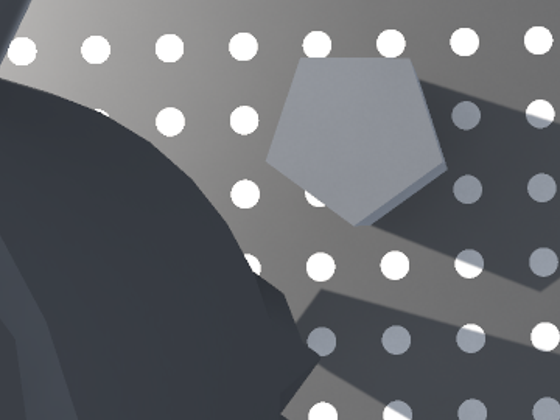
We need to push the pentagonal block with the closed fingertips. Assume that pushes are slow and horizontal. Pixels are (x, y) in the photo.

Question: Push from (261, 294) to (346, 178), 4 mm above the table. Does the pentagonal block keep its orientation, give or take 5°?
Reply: Yes.

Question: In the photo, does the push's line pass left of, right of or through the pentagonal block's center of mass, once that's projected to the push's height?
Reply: Through it

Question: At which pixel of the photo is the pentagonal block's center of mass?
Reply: (363, 138)

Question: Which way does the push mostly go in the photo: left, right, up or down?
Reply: up
